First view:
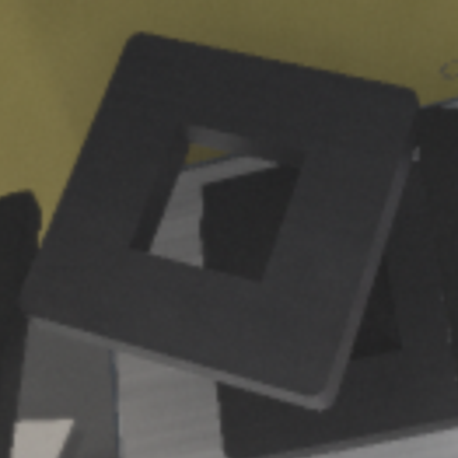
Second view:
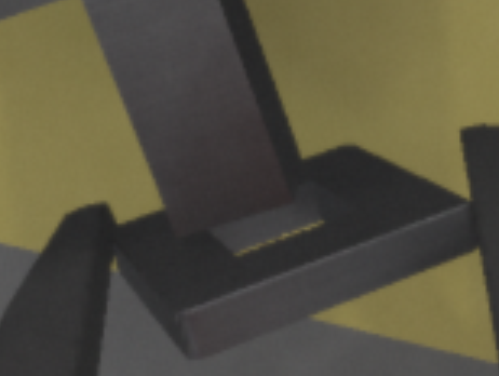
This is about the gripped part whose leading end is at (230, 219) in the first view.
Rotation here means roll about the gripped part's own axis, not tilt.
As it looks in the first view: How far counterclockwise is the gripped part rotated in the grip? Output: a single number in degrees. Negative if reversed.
-26
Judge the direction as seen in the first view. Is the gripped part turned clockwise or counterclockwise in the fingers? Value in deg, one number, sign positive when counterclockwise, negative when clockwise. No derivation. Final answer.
-26
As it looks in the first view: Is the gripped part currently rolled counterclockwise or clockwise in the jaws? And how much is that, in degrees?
clockwise, 26 deg
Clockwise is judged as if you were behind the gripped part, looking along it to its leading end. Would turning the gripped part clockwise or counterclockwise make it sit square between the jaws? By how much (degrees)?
counterclockwise, 26 deg
